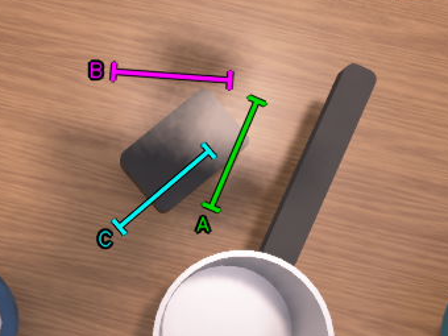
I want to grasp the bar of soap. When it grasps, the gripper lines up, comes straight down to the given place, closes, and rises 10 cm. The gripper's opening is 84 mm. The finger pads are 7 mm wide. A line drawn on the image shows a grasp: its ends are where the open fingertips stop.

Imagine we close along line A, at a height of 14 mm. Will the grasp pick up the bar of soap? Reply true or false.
false
